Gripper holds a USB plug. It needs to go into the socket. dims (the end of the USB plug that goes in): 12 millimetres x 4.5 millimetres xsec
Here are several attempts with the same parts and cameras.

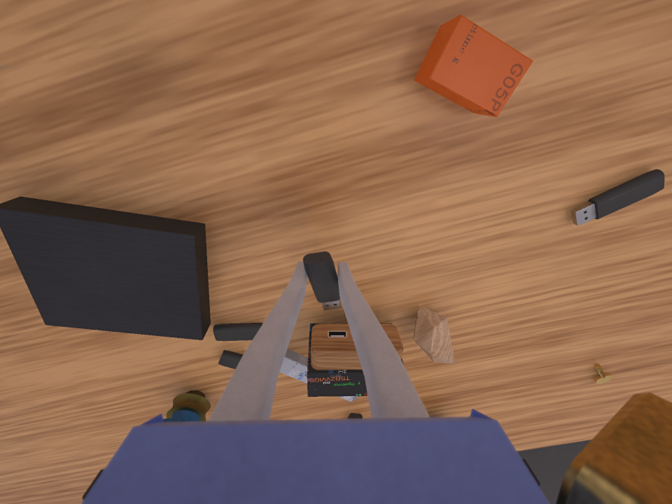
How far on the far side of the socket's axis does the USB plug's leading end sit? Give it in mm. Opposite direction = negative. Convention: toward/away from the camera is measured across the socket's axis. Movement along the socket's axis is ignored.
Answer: -3.0
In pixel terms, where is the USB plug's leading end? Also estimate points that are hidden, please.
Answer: (332, 306)
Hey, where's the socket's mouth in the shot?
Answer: (337, 334)
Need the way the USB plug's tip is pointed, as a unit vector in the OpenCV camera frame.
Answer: [0.16, 0.66, 0.73]

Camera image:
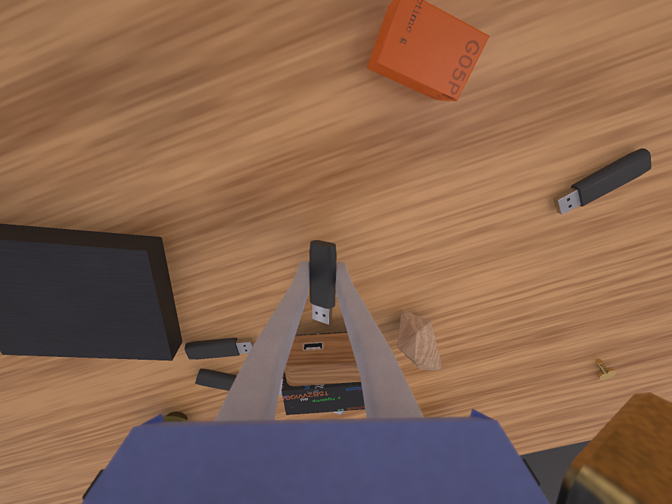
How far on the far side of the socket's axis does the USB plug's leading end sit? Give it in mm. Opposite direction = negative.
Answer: -4.8
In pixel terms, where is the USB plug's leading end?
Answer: (322, 320)
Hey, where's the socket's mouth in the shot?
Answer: (313, 346)
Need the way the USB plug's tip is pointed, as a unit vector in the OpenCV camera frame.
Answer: [-0.03, 0.93, 0.36]

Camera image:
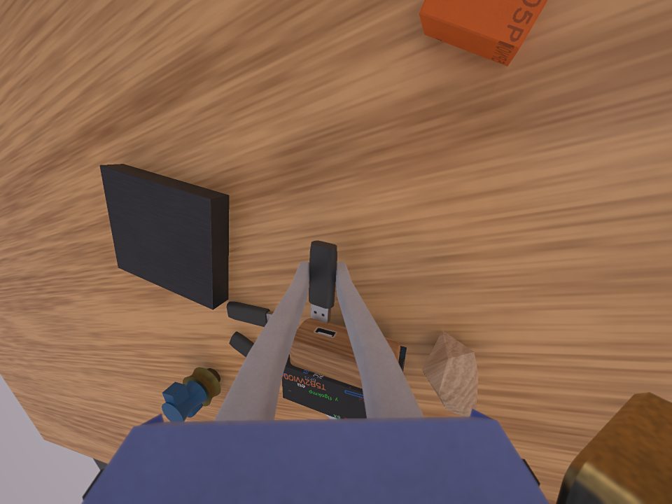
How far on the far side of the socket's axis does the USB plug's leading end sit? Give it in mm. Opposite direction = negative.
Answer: 1.5
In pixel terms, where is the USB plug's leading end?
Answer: (320, 319)
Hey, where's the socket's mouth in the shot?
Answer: (325, 332)
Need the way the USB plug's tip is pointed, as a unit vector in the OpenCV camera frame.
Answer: [-0.06, 0.91, 0.40]

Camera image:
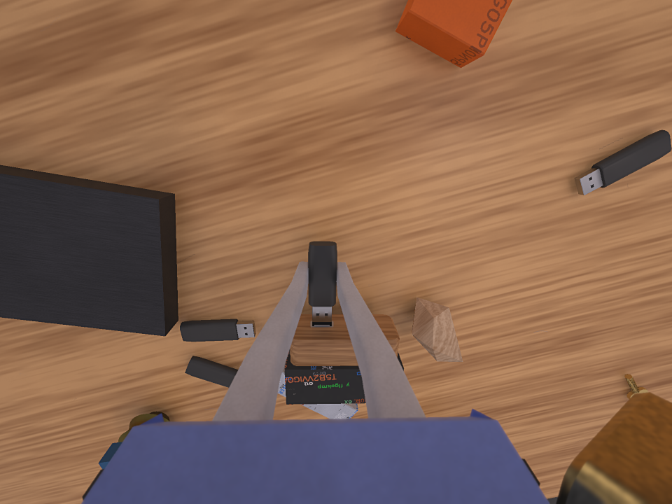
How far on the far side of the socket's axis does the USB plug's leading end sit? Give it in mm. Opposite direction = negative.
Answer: 0.0
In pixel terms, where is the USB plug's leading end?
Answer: (322, 320)
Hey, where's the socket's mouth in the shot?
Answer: (322, 323)
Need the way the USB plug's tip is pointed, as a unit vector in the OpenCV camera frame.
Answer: [-0.03, 0.93, 0.36]

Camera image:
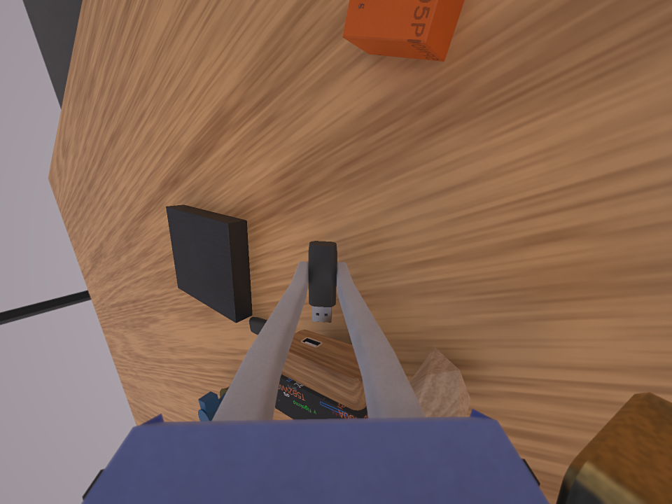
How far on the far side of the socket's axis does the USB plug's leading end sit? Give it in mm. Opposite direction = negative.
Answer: -2.7
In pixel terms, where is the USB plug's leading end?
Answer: (322, 320)
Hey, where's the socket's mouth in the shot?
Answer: (311, 342)
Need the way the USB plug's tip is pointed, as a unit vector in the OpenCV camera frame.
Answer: [-0.03, 0.93, 0.36]

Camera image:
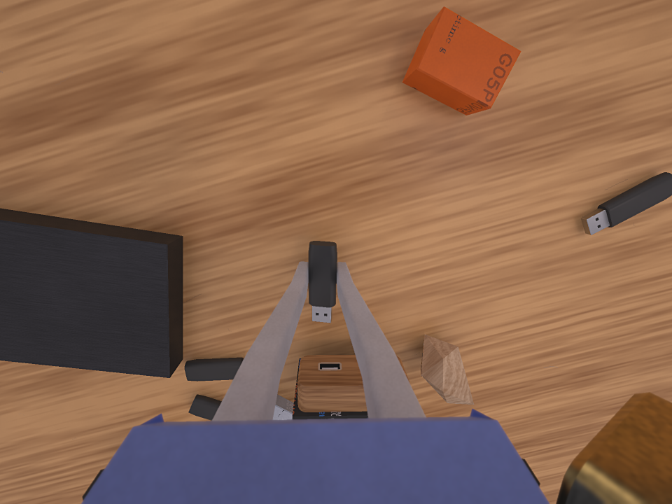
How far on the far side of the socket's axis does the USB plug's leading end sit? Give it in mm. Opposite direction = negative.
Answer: 11.1
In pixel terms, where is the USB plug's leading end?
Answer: (322, 320)
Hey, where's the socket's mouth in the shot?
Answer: (329, 366)
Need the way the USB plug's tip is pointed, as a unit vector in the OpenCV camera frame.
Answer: [-0.03, 0.93, 0.36]

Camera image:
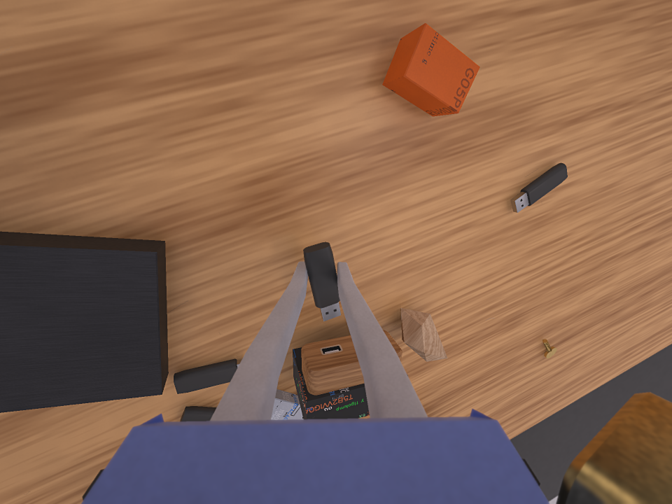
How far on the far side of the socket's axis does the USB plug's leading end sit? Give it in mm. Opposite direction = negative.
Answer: 1.8
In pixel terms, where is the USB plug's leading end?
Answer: (331, 316)
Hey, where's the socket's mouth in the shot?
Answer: (331, 349)
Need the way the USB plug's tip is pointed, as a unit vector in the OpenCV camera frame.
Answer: [0.15, 0.86, 0.48]

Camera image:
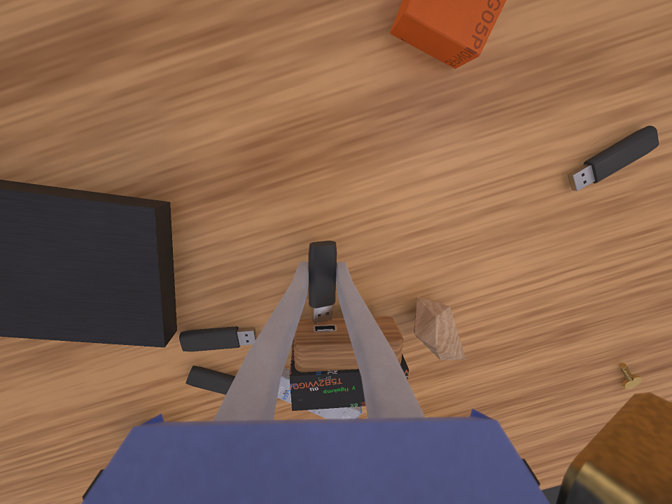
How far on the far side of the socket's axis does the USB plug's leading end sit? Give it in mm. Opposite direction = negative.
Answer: 1.9
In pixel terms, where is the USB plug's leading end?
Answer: (322, 320)
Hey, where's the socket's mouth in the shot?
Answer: (325, 328)
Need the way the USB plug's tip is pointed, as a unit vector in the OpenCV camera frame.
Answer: [-0.03, 0.93, 0.36]
